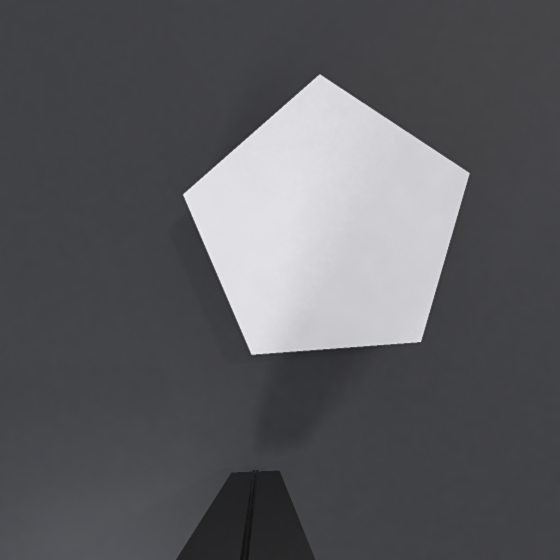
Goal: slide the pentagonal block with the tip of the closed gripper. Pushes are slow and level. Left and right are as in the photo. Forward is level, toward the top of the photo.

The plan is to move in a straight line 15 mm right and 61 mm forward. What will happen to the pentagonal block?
It slides along with almost no turn.

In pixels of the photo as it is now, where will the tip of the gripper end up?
(304, 300)

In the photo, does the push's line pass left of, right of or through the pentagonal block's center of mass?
Through it
